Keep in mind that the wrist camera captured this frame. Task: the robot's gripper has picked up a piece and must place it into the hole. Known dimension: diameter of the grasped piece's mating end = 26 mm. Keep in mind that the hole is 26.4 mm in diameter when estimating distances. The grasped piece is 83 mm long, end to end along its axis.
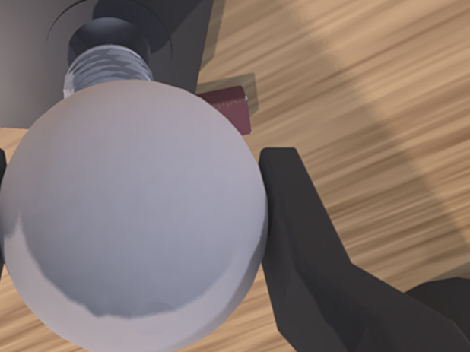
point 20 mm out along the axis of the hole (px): (107, 90)
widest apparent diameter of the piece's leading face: 81 px
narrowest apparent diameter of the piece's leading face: 72 px
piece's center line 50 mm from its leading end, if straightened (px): (106, 209)
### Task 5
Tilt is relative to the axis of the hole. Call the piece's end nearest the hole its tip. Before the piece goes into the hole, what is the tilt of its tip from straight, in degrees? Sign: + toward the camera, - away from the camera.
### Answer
-6°
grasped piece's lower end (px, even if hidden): (107, 83)
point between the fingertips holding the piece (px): (132, 184)
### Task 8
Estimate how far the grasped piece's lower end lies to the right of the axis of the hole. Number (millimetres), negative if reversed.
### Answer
0
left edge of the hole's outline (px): (66, 55)
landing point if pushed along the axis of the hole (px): (108, 55)
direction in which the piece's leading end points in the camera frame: [-0.12, -0.44, 0.89]
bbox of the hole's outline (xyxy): [66, 17, 150, 90]
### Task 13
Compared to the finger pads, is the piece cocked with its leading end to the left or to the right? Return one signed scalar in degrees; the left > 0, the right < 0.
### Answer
7
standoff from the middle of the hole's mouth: 16 mm
